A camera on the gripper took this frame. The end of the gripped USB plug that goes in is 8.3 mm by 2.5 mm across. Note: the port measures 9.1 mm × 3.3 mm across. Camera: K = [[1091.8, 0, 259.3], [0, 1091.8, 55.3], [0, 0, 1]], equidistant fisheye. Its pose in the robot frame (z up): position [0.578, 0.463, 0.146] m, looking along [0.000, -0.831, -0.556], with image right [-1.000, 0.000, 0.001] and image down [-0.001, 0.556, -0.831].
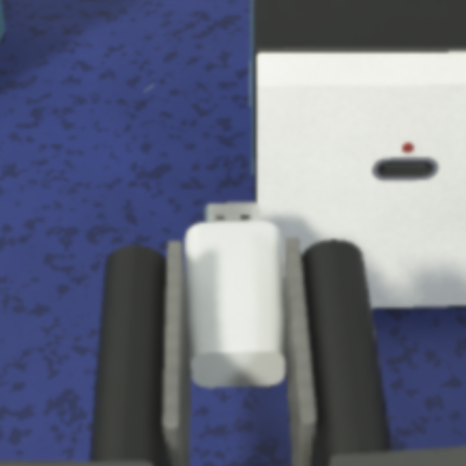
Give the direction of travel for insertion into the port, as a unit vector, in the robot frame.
[0.01, -1.00, 0.00]
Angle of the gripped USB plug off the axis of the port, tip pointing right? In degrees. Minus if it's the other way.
-2
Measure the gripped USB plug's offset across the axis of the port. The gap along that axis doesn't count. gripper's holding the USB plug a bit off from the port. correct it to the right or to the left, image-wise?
to the right
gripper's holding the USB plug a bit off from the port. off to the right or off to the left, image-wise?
to the left
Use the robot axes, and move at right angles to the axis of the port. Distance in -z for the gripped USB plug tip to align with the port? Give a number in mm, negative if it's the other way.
0
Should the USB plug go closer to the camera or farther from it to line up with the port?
Farther
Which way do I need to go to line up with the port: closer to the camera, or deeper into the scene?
Deeper into the scene.
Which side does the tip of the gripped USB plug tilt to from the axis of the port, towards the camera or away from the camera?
towards
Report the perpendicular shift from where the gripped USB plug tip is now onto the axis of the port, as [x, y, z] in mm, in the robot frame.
[-27.0, -0.3, -0.2]
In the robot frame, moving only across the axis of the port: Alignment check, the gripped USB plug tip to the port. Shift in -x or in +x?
-x
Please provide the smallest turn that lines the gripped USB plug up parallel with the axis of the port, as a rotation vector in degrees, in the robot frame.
[2, 0, -2]
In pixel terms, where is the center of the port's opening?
(405, 169)
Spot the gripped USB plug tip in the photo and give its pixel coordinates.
(232, 208)
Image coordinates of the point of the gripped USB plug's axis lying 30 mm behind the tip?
(237, 365)
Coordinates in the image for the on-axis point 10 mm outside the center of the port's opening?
(413, 211)
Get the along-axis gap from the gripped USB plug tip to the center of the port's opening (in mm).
9 mm
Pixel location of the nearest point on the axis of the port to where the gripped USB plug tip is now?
(412, 206)
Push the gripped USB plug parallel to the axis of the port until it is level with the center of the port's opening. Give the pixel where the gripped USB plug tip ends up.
(233, 169)
